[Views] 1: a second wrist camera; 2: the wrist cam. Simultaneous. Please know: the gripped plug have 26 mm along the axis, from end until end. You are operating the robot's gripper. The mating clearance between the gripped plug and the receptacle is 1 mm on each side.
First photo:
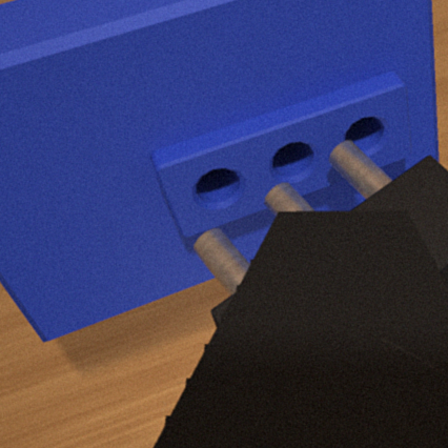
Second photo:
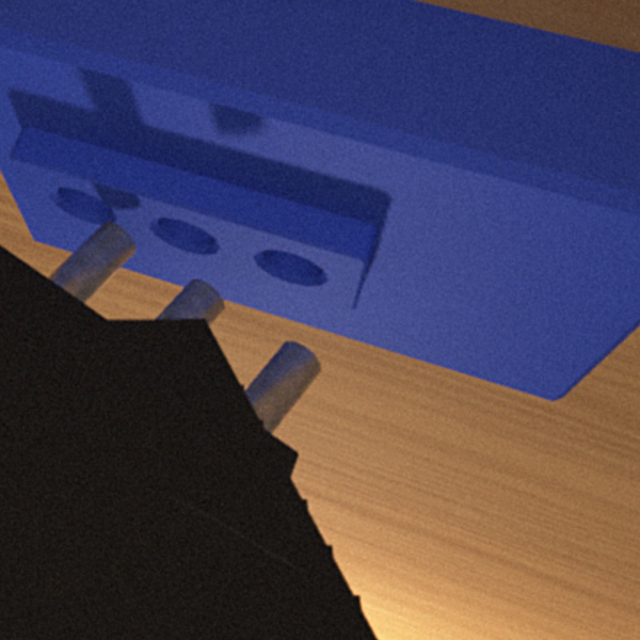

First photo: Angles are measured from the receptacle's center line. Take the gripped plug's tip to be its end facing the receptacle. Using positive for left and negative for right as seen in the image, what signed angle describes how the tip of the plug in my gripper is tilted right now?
15°
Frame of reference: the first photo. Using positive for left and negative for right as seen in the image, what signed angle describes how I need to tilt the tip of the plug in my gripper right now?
-15°
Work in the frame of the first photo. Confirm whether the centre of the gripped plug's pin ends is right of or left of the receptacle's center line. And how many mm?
Left, 4.4 mm
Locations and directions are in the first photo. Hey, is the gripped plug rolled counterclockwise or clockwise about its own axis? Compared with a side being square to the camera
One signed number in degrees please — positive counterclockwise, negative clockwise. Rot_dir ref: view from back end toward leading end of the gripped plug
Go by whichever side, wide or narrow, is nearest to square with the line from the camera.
-18
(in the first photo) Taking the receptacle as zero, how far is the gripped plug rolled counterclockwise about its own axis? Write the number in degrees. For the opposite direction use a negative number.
0
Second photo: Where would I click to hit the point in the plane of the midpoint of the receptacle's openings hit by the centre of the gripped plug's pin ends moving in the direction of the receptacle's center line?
[223, 249]
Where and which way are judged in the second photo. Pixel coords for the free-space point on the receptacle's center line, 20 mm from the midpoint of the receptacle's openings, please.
[118, 406]
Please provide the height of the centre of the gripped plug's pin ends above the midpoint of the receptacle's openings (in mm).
5.6 mm
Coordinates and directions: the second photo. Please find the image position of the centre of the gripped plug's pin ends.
[206, 295]
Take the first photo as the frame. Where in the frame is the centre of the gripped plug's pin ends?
[277, 194]
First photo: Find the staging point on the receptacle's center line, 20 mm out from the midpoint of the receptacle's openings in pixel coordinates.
[341, 251]
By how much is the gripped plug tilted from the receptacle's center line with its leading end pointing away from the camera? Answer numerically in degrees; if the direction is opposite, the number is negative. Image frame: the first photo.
-17
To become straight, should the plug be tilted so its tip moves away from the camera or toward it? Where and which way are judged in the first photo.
It should be tilted so its tip moves away from the camera.
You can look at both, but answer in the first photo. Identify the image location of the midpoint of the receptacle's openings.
[294, 162]
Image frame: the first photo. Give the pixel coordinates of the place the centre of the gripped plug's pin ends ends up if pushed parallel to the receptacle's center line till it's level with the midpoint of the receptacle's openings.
[266, 171]
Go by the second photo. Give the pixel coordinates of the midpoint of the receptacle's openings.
[184, 236]
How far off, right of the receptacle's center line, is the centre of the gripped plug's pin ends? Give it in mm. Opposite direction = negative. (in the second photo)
4.5
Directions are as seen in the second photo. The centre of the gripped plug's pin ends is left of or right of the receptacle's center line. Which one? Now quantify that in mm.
Right, 4.5 mm
